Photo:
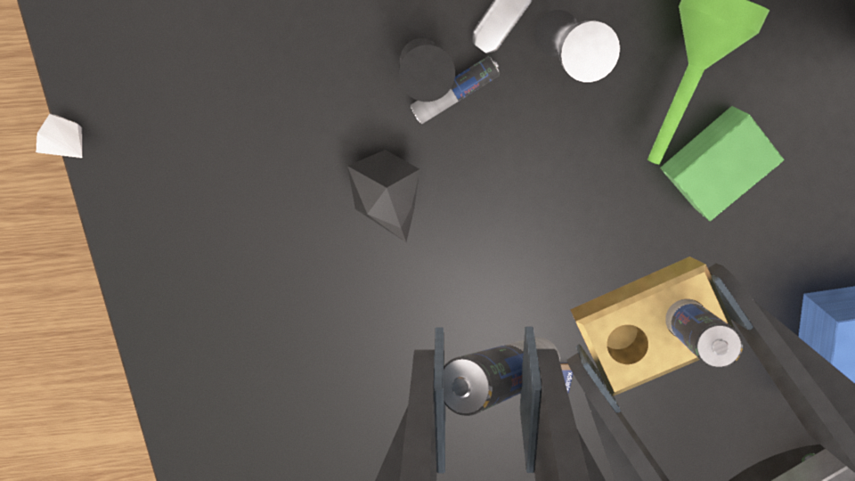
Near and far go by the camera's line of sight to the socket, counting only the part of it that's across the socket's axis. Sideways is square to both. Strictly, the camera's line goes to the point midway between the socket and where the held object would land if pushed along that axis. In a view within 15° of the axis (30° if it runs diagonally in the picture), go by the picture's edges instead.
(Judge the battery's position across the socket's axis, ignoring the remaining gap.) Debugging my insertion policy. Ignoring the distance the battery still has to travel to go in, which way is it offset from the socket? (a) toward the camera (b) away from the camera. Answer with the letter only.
a
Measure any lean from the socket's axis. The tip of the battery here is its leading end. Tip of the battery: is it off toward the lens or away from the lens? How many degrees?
Away from the lens, 16.8°
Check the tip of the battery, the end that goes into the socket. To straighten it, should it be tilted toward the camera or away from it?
Toward the camera
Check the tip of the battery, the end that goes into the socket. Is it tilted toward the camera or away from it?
Away from it
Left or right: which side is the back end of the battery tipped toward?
Left
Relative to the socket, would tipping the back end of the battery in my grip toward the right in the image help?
Yes
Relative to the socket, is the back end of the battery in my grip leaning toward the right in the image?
No
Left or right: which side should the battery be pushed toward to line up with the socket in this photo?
right
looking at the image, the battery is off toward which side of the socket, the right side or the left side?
the left side
